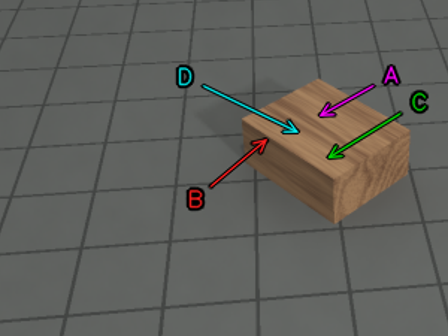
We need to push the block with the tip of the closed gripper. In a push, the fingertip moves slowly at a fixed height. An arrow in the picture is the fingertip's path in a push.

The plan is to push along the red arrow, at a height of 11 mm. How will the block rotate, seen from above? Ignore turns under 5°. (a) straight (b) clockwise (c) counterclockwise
b
